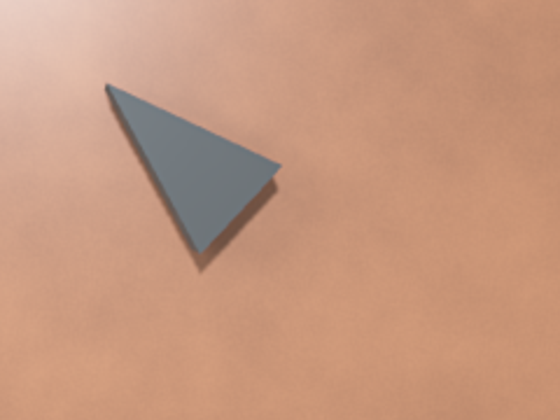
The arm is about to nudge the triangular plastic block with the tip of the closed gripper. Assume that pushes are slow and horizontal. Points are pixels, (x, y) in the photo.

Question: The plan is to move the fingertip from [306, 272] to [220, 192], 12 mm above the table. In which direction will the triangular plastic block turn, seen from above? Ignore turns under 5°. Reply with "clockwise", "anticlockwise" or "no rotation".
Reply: no rotation
